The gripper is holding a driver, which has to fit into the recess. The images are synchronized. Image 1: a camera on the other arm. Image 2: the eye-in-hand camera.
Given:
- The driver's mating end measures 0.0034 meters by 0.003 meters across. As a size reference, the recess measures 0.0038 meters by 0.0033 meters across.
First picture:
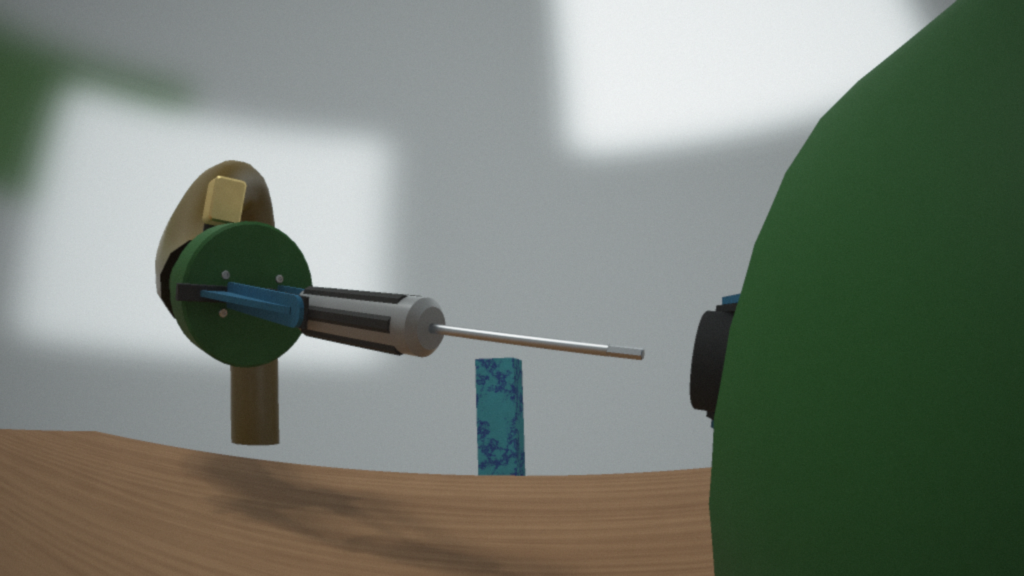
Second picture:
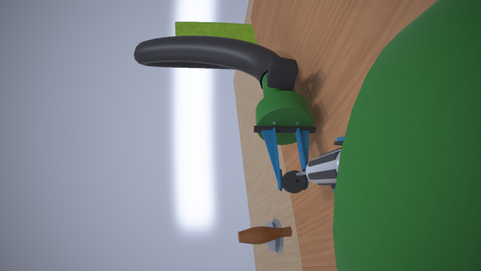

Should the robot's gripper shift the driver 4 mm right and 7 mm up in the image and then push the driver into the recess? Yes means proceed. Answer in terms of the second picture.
No. That move goes the wrong way. Turn the driver 23.6 deg clockwise, as seen from its rear end. Shift the driver 4 mm right and 7 mm down in the image. Then guide it straight in.
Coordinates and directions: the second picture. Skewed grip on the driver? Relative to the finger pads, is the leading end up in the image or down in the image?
Down
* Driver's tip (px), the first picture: [643, 354]
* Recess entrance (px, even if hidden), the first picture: [698, 373]
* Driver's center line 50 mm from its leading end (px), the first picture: [489, 336]
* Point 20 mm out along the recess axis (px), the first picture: [630, 364]
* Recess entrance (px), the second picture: [297, 180]
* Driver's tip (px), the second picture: [297, 174]
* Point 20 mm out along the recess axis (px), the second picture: [301, 180]
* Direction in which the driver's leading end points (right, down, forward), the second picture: [0.01, 0.20, 0.98]
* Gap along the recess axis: 15 mm
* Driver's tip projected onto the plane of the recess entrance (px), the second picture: [294, 174]
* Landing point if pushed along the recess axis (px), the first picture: [695, 360]
